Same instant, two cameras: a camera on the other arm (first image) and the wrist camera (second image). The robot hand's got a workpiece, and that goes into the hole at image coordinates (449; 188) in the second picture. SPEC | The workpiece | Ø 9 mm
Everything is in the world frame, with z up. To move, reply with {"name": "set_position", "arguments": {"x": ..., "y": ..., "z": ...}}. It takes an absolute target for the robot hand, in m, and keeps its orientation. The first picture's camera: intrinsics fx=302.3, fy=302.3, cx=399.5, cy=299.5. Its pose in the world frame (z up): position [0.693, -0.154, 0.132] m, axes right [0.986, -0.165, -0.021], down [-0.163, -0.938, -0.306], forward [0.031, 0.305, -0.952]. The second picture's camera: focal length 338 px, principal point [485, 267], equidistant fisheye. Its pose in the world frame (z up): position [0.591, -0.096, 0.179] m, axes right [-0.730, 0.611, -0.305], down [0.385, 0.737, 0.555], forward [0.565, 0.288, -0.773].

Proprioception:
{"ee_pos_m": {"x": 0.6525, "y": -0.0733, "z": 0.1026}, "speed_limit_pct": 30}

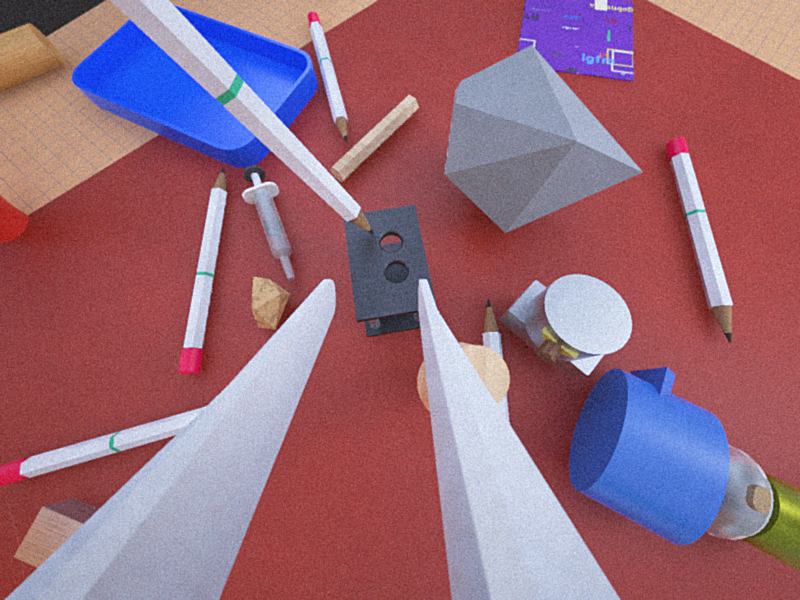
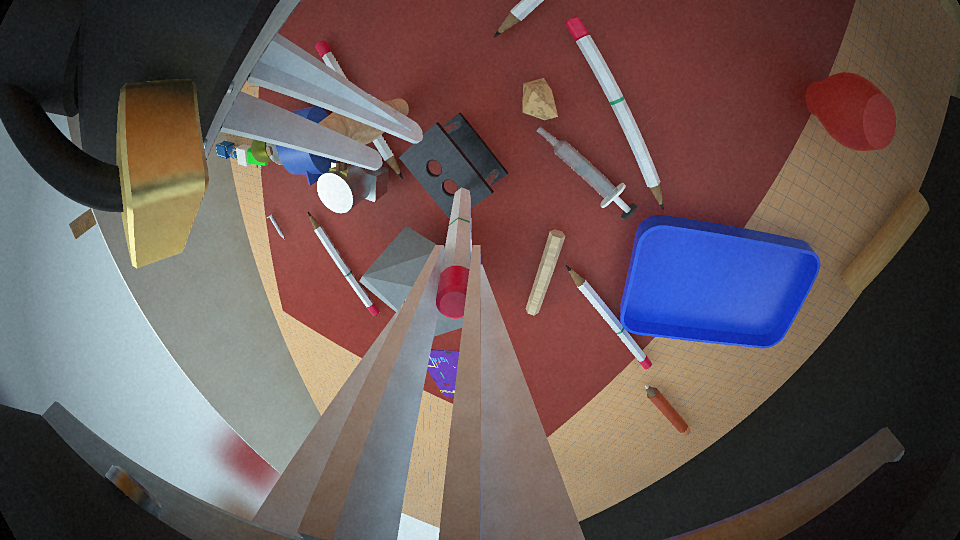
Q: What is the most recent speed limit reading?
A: 30%

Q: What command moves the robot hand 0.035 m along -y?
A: {"name": "set_position", "arguments": {"x": 0.6525, "y": -0.1083, "z": 0.1026}}

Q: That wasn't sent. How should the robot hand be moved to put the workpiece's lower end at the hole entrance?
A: {"name": "set_position", "arguments": {"x": 0.6599, "y": -0.0784, "z": 0.1023}}
